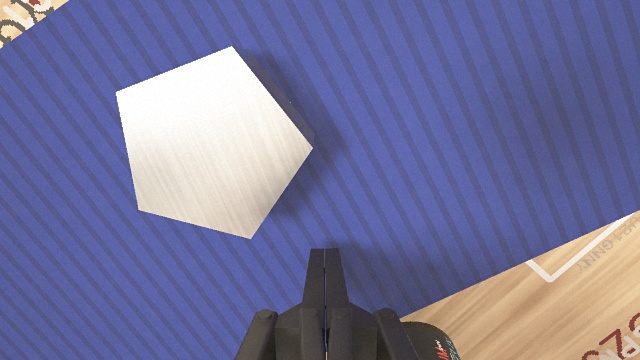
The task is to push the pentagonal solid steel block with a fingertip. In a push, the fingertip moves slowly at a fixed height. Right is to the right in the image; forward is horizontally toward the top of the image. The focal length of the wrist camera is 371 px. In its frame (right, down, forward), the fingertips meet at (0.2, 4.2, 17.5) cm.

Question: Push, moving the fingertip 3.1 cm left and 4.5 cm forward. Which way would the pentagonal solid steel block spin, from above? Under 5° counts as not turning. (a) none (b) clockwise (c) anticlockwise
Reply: a

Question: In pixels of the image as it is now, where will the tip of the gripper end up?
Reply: (253, 176)
